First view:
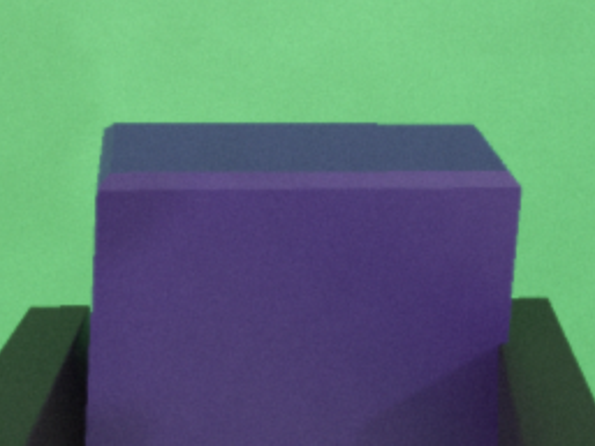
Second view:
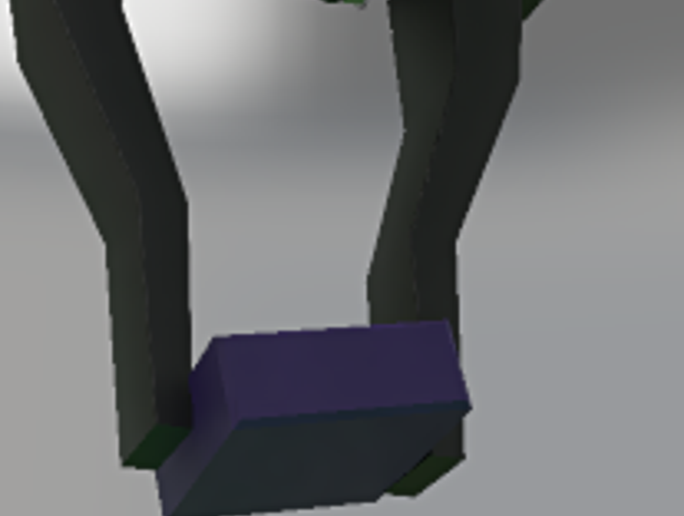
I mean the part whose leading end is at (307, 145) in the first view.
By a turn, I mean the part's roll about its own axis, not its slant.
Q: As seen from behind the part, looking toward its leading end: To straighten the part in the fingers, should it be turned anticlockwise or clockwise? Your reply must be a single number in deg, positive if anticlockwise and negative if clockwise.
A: 10

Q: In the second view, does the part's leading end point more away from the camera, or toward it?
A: Toward

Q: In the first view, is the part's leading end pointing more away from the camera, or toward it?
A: Toward

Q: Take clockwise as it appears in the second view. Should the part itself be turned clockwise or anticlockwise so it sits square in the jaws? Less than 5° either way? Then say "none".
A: Clockwise

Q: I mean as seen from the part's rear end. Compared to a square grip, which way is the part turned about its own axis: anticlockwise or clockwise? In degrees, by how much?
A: 10° clockwise
